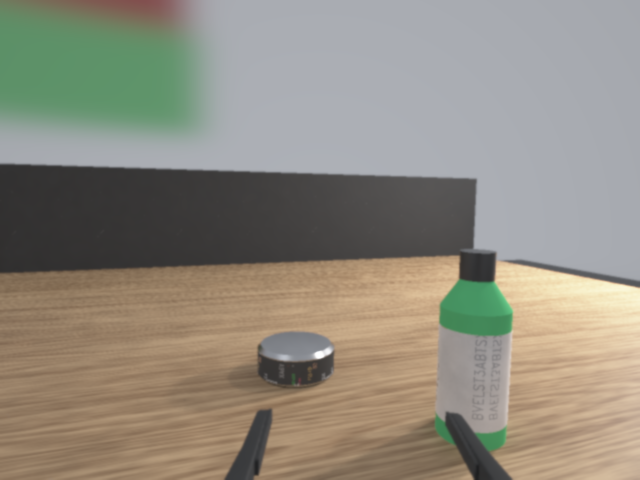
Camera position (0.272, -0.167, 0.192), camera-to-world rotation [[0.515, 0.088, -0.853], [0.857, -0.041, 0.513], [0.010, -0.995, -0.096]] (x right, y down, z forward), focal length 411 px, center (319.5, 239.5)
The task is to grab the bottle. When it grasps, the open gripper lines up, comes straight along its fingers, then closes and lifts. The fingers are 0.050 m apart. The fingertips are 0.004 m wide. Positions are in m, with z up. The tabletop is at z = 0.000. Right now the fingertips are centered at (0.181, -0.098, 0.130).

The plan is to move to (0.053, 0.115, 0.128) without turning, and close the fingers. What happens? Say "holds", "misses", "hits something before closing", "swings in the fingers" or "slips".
holds

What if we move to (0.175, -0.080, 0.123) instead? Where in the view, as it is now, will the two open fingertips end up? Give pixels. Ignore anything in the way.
(316, 412) and (469, 415)

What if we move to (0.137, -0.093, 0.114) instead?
(238, 400) and (365, 402)
